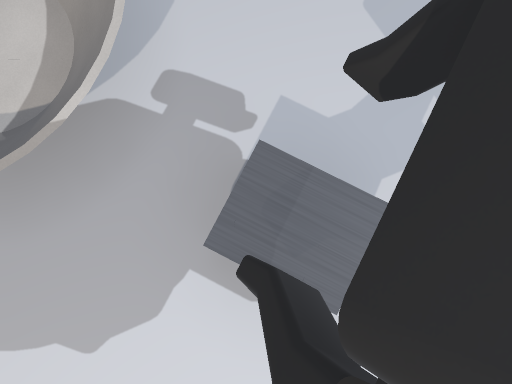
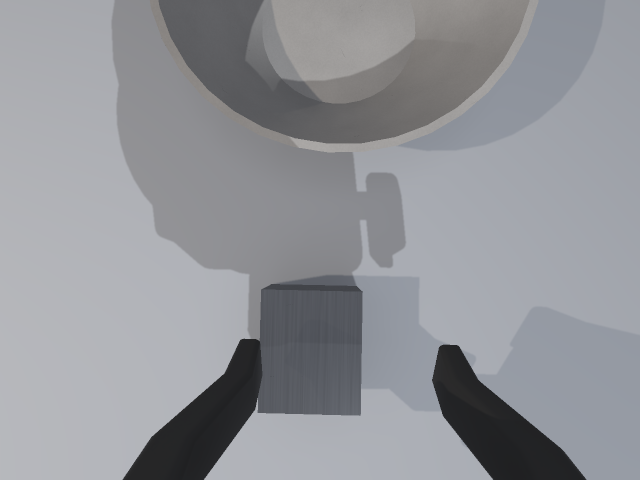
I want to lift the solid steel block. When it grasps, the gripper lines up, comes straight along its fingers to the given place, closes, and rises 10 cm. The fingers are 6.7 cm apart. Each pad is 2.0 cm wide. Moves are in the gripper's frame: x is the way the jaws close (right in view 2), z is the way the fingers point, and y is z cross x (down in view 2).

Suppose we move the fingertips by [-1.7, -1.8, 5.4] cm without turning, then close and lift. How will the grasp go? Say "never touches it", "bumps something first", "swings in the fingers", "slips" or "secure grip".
slips
